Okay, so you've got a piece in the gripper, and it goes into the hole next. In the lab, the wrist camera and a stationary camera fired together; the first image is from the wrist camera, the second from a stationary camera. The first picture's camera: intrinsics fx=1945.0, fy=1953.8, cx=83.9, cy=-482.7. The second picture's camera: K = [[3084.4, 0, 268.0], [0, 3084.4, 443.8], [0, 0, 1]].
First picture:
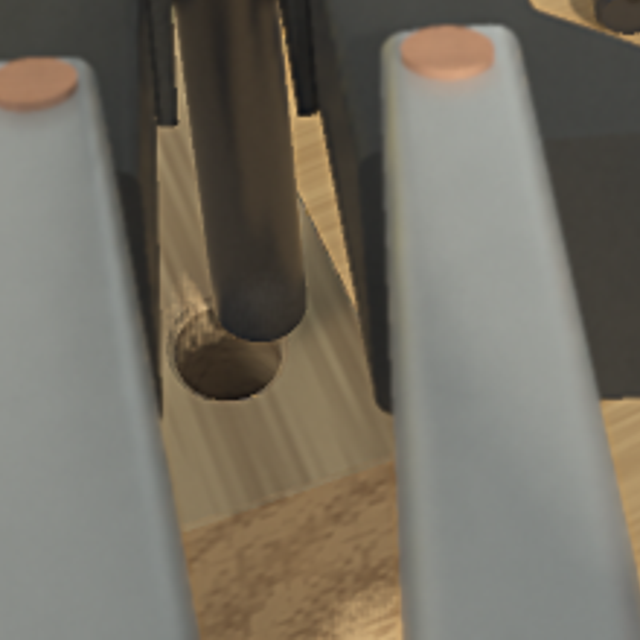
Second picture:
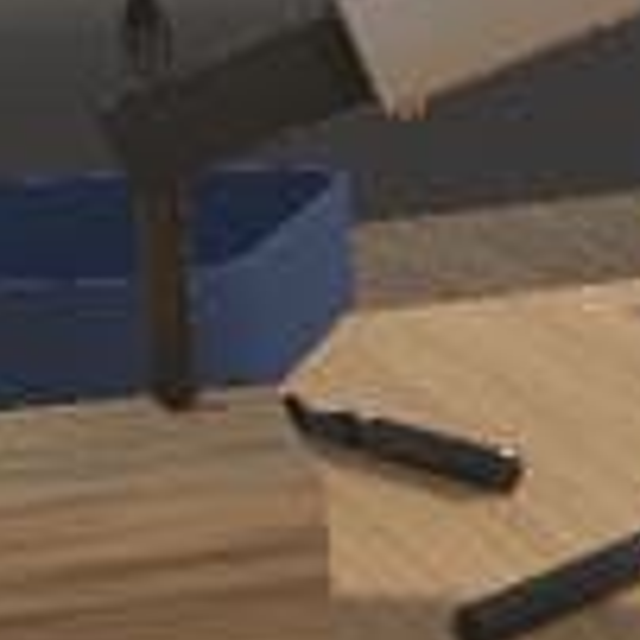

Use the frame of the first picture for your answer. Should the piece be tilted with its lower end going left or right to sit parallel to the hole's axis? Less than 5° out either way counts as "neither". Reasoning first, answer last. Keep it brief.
Lower end at (260, 306)
30 mm back along its center line: (231, 48)
If it were straight, that would be at (241, 44)
The difference has a component of 10.5 px left
At about 13.44 px/mm, that's 10.5 / 13.44 = 0.8 mm
Its tail end leans asin(0.8 / 30) = 2° that way, so its lower end points right
Final answer: neither
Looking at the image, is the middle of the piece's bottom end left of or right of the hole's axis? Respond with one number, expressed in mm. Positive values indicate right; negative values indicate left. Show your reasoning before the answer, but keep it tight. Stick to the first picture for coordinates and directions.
Lower end at (260, 306), hole at (227, 347)
Gap along the axis ≈ 0.2 mm
Pushed straight in, it lands at (261, 308)
Its miss has a component of 36.6 px right
Scale that way ≈ 12.24 px/mm
Offset = 36.6 / 12.24 = 3.0 mm
Final answer: 3.0
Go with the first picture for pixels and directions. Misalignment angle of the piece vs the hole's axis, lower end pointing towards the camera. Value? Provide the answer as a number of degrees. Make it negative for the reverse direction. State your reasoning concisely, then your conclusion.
If it were straight, the piece would be seen about 37° from end-on
It's seen about 36° from end-on
Its tail end leans 37 - 36 = 1° closer to the camera, so its lower end points farther from the camera
Final answer: -1
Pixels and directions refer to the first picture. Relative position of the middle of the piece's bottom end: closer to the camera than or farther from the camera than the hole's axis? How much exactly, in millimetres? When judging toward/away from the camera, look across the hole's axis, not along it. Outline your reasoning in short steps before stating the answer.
The first picture: lower end at (260, 306), hole at (227, 347)
The second picture: lower end at (177, 401), hole at (195, 406)
Let g be the gap along the axis, d the offset away from the first picture's camera, and s the offset to the right in the first picture
s ≈ 3.0 mm
In the first picture it looks 2.9 mm out along the axis: 0.59 g + 0.81 d - 0.01 s = 2.9
In the second picture it looks 1.0 mm out along the axis: 0.97 g + 0.05 d + 0.22 s = 1.0
Solving: g = 0.2 mm, d = 3.5 mm
Final answer: 3.5 mm farther
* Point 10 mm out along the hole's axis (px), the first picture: (220, 265)
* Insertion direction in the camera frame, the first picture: [0.09, 0.85, 0.51]
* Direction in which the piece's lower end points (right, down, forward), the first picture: [0.12, 0.85, 0.52]
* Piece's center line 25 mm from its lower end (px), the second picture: (163, 245)
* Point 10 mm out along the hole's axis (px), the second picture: (189, 344)
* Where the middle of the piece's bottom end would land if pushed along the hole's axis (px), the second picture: (177, 403)
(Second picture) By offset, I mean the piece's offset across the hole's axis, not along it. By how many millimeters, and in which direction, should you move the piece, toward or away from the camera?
3.6 mm toward the camera
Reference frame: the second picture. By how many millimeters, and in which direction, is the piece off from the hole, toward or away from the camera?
3.6 mm away from the camera
